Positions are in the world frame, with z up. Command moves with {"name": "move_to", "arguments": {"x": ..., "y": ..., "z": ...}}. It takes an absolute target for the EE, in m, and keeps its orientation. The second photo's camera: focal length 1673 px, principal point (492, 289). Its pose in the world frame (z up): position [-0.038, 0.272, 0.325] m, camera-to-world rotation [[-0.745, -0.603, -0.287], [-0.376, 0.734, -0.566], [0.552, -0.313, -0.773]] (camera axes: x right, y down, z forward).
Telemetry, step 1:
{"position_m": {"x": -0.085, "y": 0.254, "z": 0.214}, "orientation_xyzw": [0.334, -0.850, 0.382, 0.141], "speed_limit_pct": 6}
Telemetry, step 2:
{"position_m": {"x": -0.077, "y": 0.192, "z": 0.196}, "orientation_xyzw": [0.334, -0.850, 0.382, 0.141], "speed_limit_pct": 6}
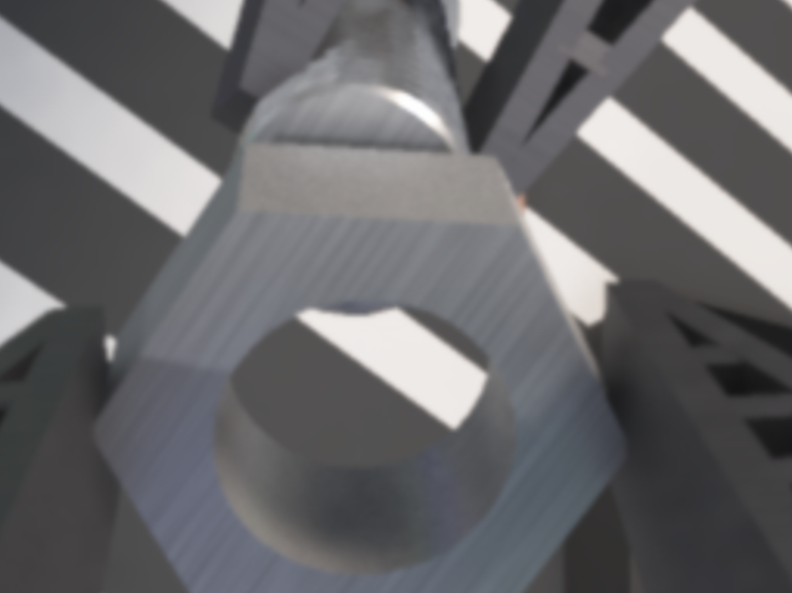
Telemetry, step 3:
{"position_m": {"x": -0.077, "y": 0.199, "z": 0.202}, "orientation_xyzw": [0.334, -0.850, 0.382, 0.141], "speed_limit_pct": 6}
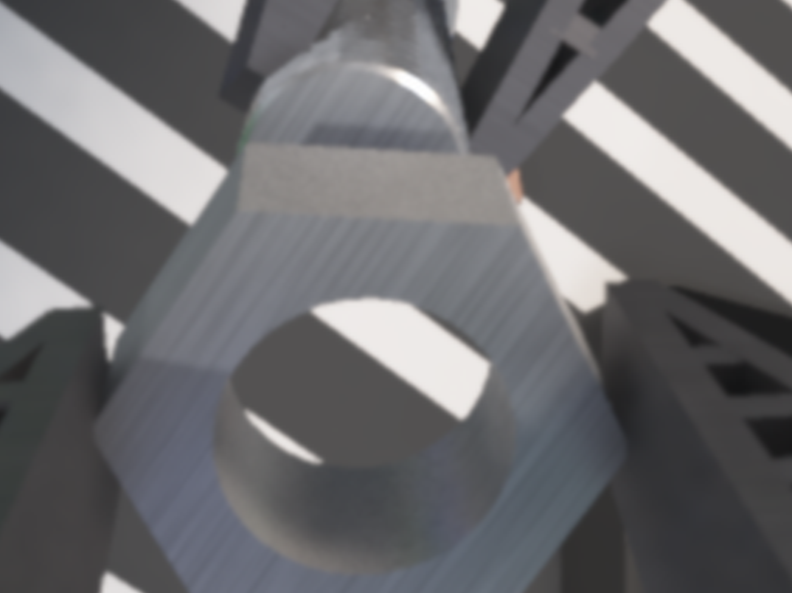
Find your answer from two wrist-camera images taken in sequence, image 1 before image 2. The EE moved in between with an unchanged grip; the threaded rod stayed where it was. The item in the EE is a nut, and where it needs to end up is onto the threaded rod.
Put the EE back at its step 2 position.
{"name": "move_to", "arguments": {"x": -0.077, "y": 0.192, "z": 0.196}}
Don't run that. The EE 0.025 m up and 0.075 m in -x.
{"name": "move_to", "arguments": {"x": -0.152, "y": 0.199, "z": 0.227}}
